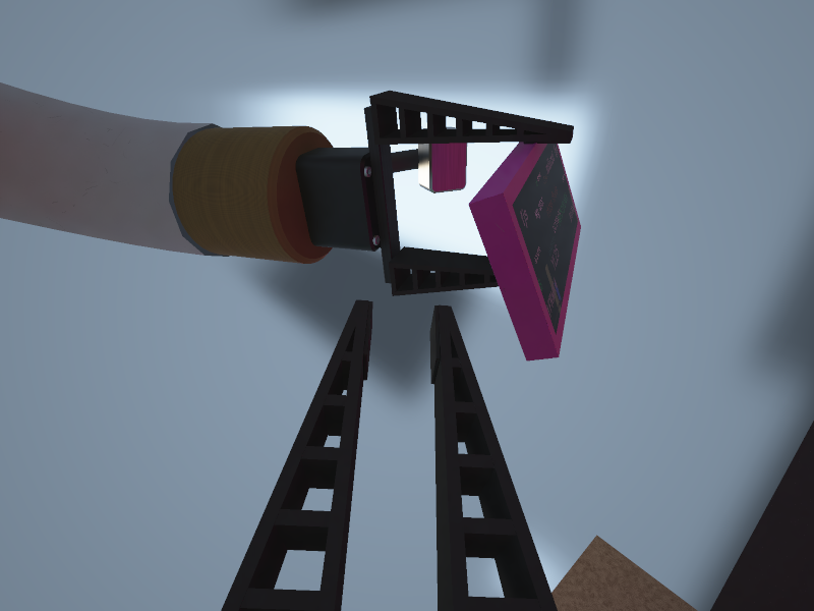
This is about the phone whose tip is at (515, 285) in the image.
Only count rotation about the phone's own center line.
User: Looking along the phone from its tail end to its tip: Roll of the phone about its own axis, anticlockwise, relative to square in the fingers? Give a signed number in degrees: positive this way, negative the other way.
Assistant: -20
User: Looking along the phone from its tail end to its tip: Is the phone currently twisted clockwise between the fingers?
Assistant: Yes
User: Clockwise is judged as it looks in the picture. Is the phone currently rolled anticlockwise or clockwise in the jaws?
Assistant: Anticlockwise
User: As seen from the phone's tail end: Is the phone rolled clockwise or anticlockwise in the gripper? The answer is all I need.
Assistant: Clockwise
